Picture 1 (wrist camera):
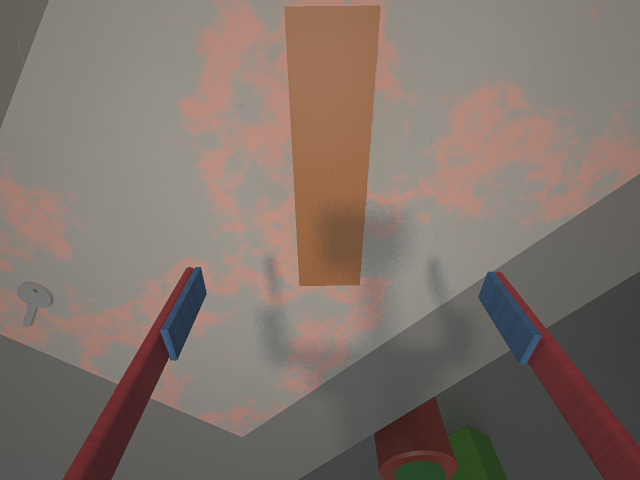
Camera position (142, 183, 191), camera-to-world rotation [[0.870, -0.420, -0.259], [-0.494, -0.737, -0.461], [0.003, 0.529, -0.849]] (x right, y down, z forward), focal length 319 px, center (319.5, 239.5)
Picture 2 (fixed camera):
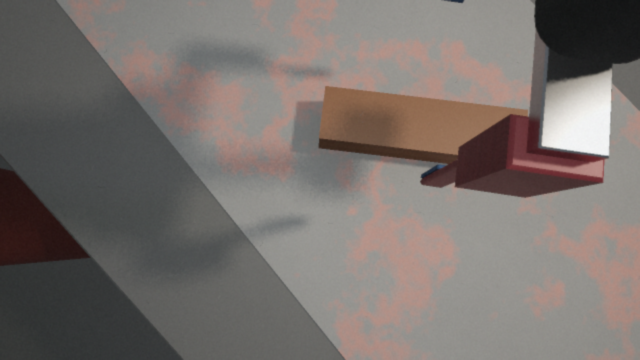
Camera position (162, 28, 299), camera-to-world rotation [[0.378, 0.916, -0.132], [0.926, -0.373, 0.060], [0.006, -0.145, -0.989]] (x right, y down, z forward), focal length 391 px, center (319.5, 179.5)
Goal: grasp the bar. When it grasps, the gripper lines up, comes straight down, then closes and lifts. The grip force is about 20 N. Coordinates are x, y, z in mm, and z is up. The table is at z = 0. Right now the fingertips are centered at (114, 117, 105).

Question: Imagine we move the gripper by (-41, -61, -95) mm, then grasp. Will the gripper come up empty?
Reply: Yes

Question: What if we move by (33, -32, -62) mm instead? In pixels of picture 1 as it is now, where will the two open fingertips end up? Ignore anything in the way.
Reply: (328, 221) and (509, 225)

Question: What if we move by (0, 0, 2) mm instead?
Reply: (203, 283) and (484, 287)
